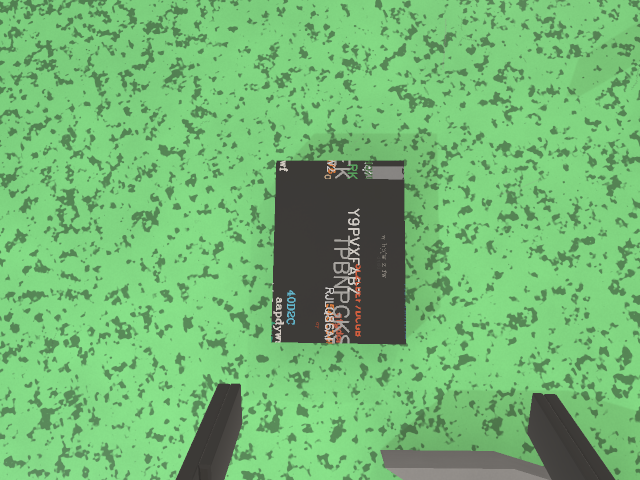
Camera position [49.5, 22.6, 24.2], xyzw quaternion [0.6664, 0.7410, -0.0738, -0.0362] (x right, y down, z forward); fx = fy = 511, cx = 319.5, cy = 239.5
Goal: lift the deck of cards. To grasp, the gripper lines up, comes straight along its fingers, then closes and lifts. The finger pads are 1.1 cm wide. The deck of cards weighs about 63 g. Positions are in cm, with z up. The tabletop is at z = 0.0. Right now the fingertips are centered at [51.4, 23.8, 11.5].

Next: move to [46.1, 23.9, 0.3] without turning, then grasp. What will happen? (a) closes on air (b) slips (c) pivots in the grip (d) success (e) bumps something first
e
